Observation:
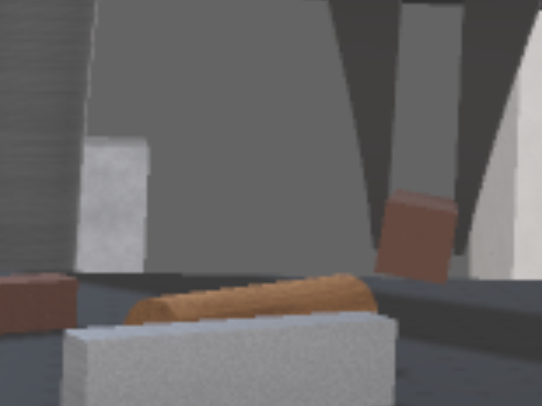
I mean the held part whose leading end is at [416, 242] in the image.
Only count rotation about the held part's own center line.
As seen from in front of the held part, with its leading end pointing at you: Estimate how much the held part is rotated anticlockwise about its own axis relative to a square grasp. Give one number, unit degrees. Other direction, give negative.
-7
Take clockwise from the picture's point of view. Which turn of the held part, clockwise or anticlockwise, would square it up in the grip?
anticlockwise
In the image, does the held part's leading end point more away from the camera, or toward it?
toward
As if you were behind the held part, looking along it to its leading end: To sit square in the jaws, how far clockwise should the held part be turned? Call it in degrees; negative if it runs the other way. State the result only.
7
